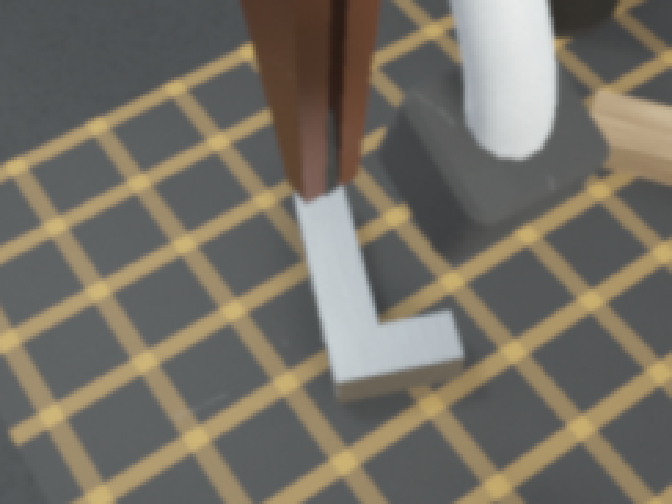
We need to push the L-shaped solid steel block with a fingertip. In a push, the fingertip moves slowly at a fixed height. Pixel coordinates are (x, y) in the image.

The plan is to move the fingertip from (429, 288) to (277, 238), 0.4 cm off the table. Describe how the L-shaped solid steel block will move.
It slides, and turns counterclockwise by about 35° (seen from above).

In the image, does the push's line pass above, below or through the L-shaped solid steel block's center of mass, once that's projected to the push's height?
Above it

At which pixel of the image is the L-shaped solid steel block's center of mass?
(358, 304)

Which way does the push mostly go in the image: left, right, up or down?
left
